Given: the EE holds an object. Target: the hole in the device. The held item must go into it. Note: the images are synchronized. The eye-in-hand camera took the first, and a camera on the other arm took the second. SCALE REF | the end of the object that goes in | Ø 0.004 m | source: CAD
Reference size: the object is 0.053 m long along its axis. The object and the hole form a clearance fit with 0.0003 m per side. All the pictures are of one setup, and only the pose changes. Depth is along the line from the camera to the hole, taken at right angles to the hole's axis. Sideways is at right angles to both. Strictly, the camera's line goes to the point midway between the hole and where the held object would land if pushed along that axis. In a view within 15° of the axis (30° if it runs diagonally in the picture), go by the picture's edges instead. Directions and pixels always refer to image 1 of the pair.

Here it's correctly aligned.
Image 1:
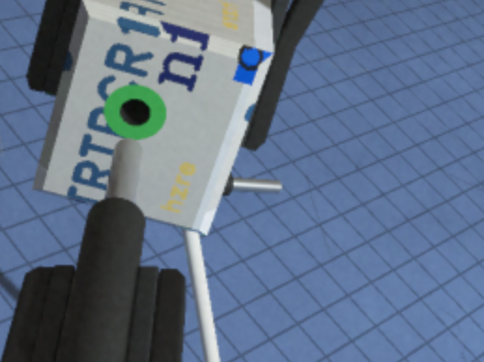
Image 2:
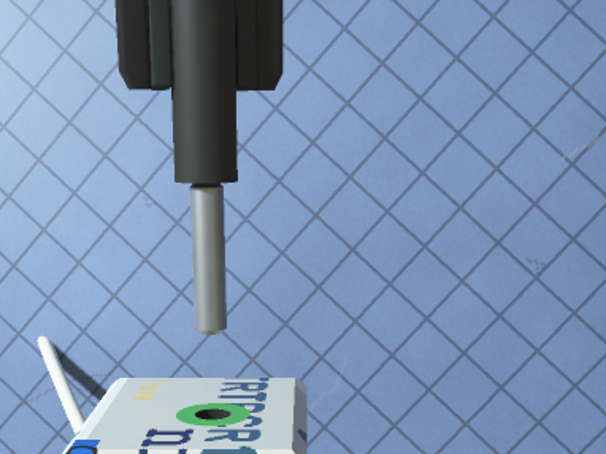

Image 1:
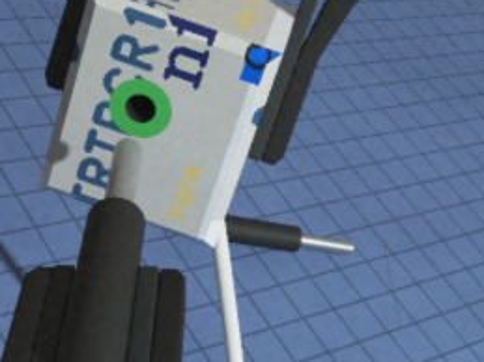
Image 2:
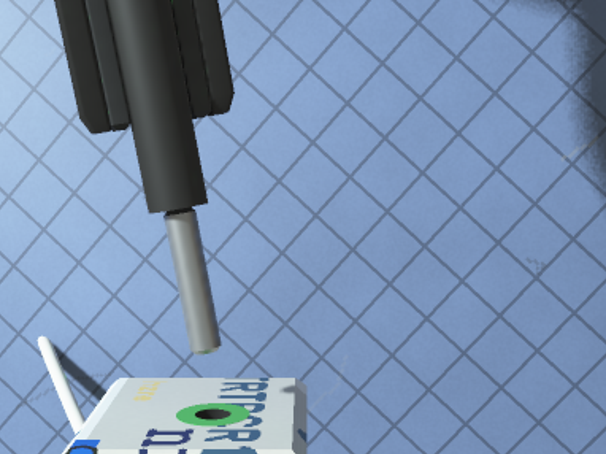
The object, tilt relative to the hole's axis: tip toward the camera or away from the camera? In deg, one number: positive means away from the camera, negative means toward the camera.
-1

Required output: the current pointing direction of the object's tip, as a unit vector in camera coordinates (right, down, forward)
[0.01, -0.50, 0.87]
